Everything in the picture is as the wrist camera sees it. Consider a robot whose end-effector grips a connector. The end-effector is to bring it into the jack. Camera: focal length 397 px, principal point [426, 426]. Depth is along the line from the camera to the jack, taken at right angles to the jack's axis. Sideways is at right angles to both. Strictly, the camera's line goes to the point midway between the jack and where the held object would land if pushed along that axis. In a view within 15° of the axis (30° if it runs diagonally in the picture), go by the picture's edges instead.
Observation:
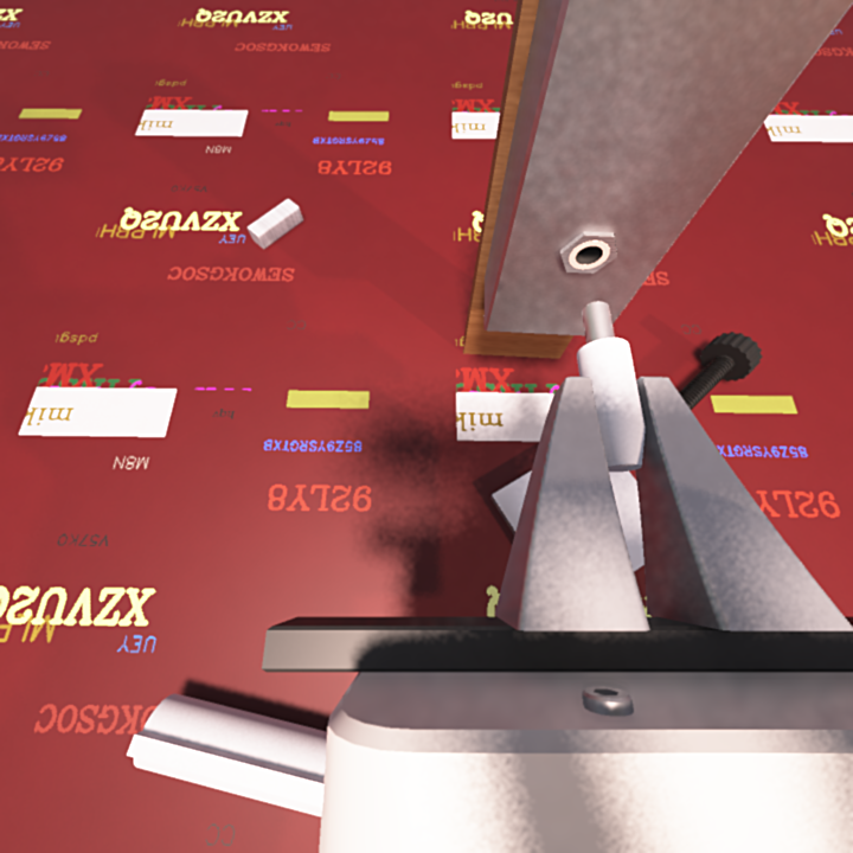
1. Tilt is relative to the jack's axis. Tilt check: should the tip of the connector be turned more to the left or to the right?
right
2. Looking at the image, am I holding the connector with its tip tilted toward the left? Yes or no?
Yes
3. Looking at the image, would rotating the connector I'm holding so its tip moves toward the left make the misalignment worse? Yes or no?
Yes
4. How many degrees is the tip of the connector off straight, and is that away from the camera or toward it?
1.9°, toward the camera
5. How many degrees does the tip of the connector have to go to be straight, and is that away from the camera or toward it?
1.9°, away from the camera
